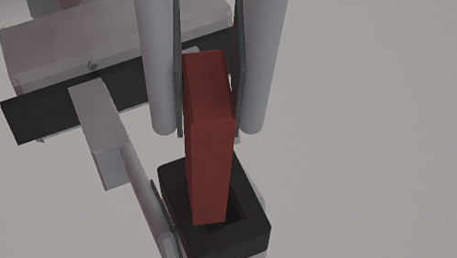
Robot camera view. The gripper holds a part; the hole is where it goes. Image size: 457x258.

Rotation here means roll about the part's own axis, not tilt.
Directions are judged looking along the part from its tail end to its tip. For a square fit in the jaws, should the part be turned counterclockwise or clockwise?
clockwise

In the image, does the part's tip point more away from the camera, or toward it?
away

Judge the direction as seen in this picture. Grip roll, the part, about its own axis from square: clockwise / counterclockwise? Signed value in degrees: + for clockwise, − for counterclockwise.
-6.7
